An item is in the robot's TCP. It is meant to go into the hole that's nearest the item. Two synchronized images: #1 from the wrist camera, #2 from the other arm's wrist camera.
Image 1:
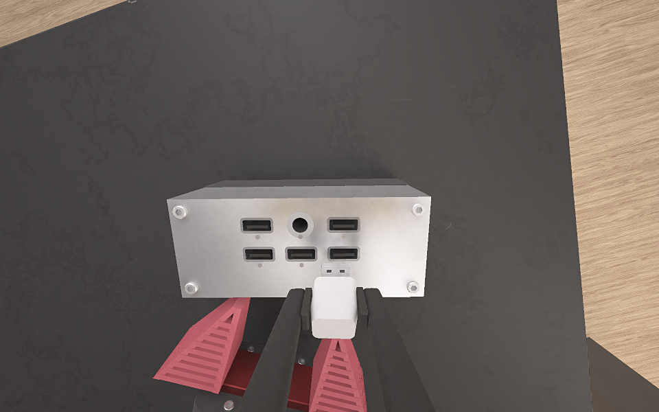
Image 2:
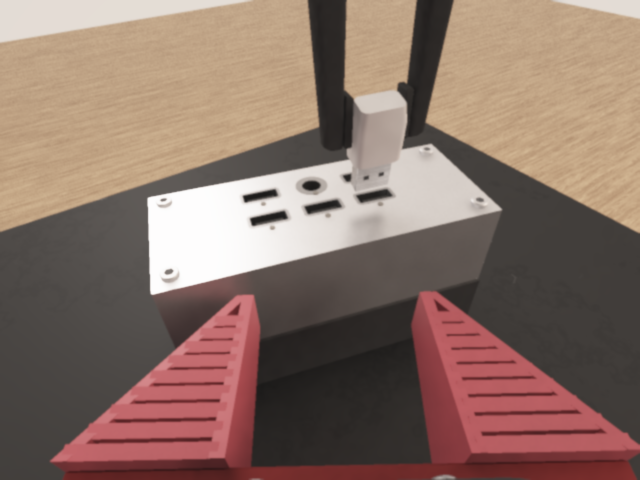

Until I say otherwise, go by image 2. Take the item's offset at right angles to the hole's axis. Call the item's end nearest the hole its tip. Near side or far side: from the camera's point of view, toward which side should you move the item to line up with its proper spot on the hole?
Far side
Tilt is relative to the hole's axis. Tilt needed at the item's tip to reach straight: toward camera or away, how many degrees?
Toward, 10°
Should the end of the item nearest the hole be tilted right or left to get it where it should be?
right
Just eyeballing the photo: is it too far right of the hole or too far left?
It's too far left.
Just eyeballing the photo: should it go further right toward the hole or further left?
It should go further right.
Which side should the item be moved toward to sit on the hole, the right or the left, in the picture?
right
